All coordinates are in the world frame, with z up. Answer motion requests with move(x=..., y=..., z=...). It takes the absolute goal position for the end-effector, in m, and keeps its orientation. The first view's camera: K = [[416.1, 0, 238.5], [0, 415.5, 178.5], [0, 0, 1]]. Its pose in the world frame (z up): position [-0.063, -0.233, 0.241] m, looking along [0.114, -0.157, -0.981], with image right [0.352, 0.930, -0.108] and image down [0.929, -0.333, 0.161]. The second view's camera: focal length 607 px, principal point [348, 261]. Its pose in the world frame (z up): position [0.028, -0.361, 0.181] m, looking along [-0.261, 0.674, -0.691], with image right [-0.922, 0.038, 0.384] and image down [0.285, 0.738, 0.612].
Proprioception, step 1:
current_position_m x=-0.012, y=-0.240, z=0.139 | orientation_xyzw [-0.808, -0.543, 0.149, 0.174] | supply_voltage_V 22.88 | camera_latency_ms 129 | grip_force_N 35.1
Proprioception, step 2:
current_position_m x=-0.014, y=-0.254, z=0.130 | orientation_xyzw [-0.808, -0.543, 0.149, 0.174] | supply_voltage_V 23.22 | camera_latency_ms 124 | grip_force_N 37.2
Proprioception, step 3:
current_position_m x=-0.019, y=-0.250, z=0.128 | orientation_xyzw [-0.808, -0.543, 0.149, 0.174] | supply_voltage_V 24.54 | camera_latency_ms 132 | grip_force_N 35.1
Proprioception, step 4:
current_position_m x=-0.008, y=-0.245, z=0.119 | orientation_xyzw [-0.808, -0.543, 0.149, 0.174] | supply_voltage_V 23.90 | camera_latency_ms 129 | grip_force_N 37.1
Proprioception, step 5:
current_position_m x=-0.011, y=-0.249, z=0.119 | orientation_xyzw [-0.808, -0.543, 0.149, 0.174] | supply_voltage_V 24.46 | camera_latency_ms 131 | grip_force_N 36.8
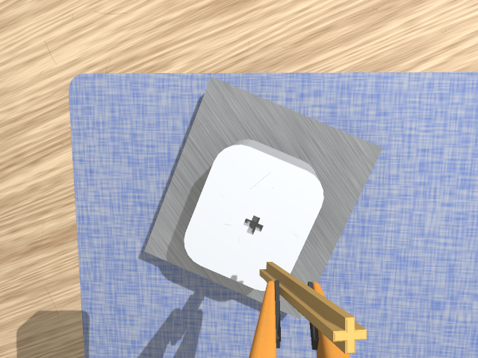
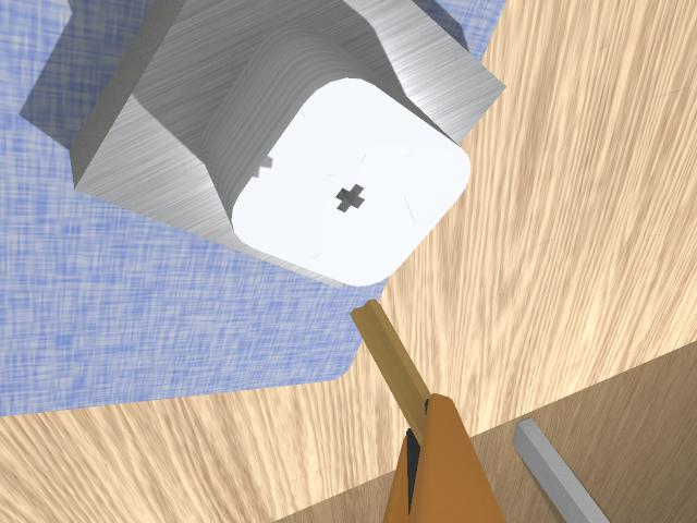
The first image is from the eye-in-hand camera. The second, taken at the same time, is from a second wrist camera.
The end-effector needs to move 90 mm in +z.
move(x=-0.011, y=-0.249, z=0.209)

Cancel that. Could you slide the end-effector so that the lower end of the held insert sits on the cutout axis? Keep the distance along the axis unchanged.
move(x=-0.022, y=-0.254, z=0.119)
